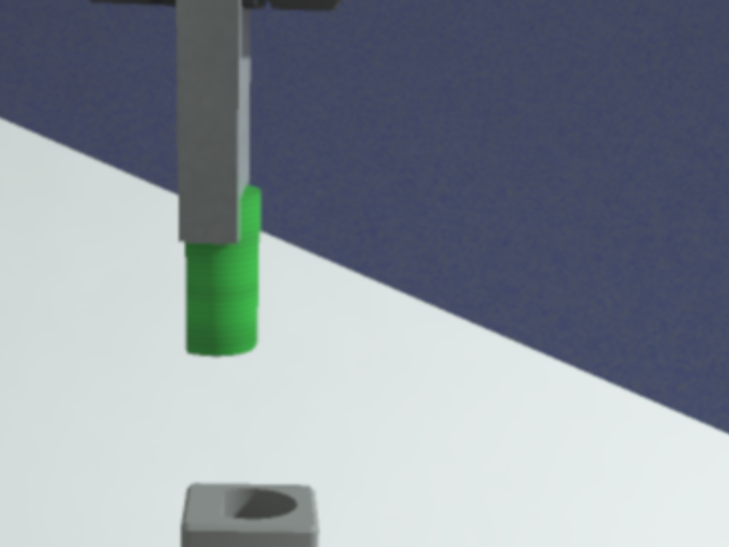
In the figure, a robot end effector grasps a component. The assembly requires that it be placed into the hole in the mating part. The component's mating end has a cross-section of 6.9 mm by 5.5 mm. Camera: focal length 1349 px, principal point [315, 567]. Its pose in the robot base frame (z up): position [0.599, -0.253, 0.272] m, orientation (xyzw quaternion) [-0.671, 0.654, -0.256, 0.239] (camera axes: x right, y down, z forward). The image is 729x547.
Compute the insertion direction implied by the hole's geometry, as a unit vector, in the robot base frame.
[-0.46, 0.00, -0.89]
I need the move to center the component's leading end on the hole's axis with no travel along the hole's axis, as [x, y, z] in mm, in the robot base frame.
[-4.1, -3.2, 2.1]
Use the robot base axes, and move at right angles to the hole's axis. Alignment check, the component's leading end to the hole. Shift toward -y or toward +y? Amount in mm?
-y, 3.2 mm
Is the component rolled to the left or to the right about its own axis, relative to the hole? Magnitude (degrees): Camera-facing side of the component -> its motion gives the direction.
Left, 3.9°
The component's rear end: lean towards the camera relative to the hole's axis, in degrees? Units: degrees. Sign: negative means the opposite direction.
3.6
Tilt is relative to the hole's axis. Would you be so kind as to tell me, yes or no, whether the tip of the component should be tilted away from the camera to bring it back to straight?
No
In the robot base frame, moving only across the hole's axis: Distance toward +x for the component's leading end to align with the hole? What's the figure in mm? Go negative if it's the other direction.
-4.1
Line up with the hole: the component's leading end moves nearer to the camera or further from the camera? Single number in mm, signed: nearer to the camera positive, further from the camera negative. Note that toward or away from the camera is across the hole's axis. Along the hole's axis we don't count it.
4.8
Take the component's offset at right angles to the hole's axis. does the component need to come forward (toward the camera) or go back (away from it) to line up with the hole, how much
forward, 4.8 mm
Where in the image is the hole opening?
[250, 503]
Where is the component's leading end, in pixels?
[214, 345]
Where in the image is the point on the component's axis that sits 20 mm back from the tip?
[215, 80]
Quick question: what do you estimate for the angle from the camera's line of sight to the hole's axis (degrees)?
70.7°
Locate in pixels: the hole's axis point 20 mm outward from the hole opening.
[254, 249]
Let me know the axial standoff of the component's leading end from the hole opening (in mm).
11.6 mm
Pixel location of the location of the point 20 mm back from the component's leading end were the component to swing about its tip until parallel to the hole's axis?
[215, 78]
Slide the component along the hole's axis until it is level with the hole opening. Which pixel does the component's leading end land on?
[213, 483]
